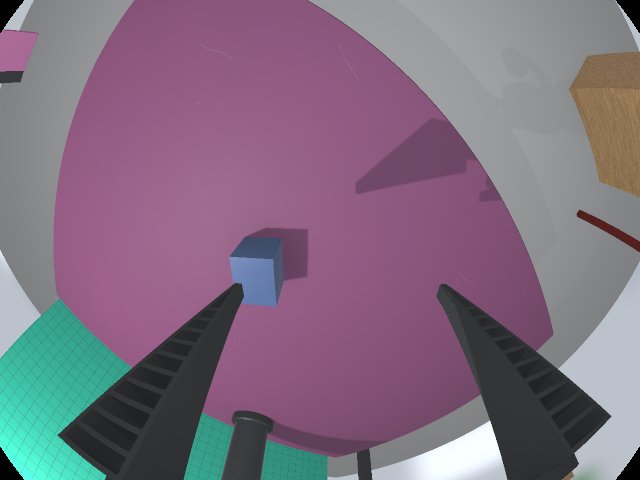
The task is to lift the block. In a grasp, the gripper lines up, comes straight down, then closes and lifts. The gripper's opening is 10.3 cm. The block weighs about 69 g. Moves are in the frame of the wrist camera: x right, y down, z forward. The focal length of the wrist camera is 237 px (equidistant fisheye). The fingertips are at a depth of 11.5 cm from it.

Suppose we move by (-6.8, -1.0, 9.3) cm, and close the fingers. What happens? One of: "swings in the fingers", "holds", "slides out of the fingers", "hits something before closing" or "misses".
holds

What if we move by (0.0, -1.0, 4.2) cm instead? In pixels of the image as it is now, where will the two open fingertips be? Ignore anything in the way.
(261, 263) and (410, 264)

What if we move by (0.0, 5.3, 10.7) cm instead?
(279, 320) and (383, 320)

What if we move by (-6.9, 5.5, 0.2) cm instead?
(158, 361) and (310, 385)

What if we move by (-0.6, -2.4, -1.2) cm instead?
(222, 243) and (440, 246)
